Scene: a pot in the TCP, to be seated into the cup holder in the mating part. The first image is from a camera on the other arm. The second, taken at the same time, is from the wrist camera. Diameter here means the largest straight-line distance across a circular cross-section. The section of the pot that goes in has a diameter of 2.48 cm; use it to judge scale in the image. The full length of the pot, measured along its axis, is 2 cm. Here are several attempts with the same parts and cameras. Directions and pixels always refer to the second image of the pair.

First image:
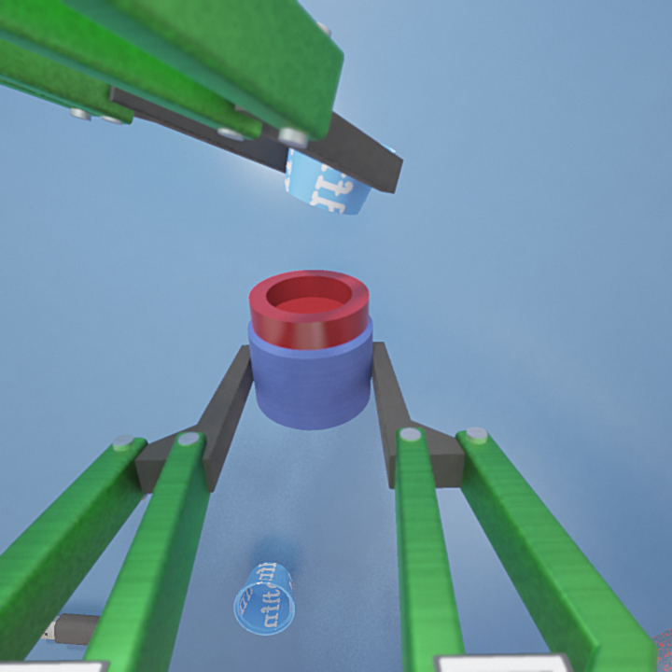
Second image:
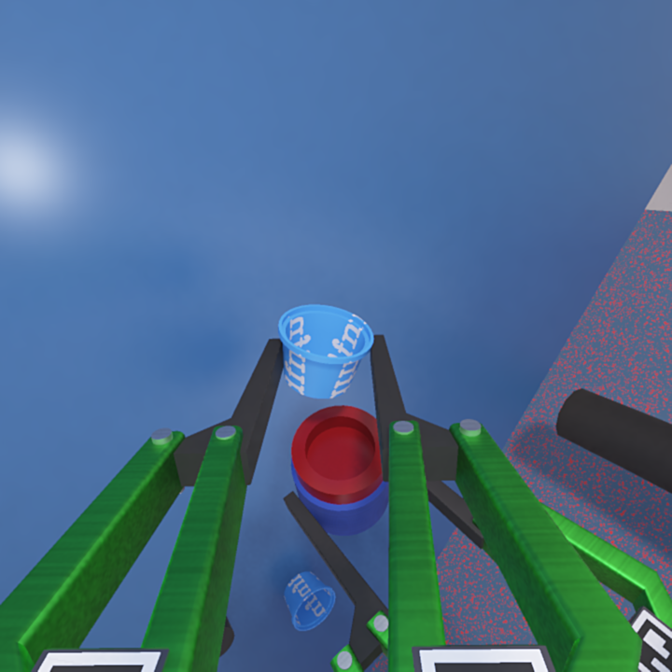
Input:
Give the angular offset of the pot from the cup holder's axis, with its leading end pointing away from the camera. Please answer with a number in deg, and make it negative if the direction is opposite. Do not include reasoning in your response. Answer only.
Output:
-13

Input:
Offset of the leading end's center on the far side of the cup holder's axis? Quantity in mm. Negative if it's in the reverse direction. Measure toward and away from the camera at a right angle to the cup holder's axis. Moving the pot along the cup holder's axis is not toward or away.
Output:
16

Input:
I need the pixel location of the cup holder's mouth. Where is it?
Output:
(340, 446)

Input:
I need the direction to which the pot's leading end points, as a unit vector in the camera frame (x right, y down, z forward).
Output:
[-0.18, 0.82, 0.55]

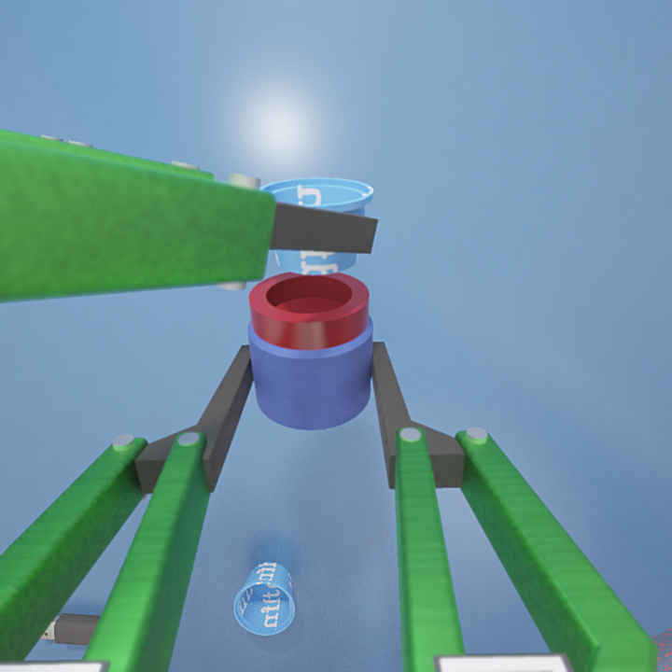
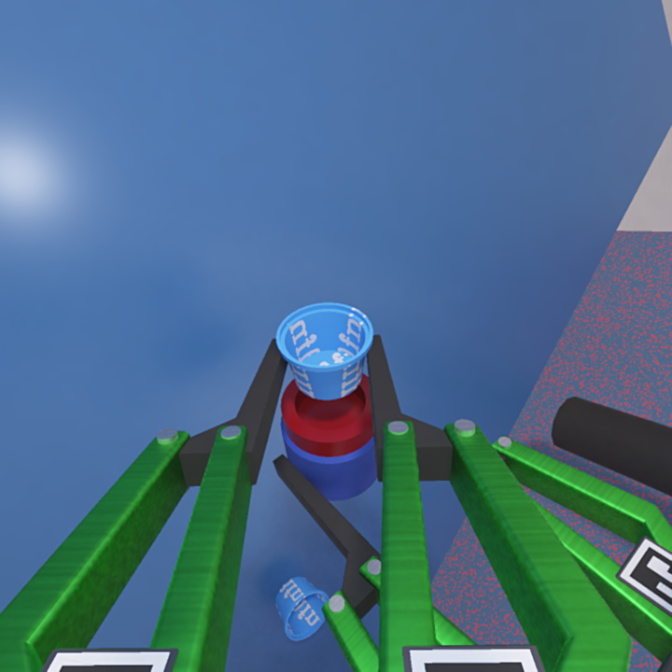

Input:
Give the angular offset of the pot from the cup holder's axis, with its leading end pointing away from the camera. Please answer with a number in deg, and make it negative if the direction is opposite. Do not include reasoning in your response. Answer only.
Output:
0

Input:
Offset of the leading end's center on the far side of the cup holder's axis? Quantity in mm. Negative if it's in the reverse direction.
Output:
4

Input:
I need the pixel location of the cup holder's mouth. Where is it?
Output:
(330, 400)

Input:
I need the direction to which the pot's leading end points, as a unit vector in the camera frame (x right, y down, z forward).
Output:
[0.05, 0.74, 0.67]

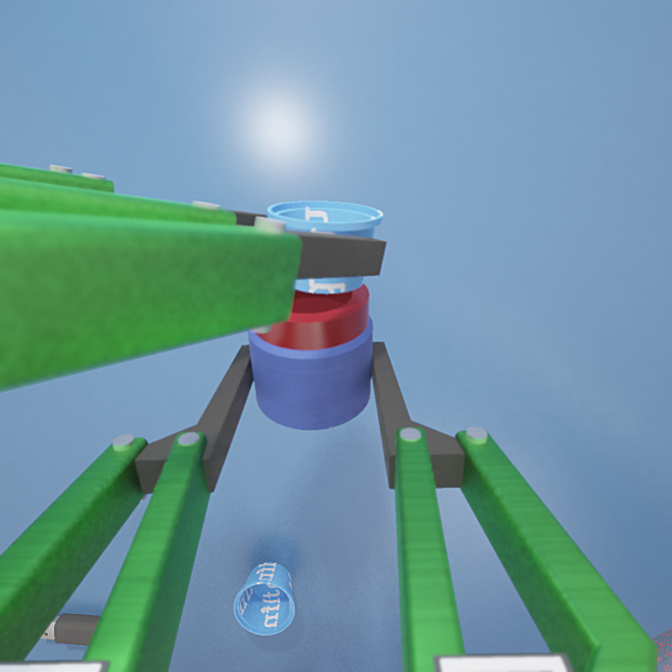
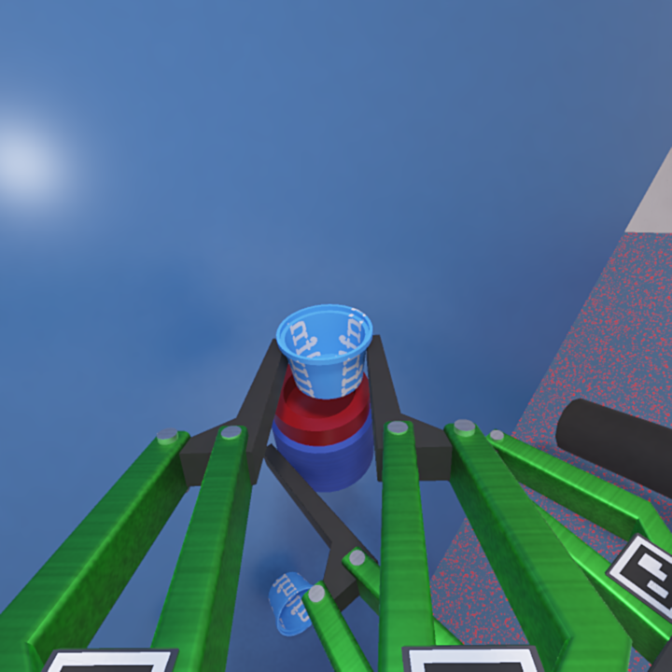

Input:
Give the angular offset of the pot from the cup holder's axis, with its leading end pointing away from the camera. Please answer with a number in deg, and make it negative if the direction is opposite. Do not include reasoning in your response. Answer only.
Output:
-6

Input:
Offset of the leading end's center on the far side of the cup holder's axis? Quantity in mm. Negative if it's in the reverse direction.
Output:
2

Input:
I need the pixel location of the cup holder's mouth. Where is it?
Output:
(319, 389)

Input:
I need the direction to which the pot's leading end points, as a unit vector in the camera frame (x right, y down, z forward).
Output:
[0.07, 0.81, 0.58]
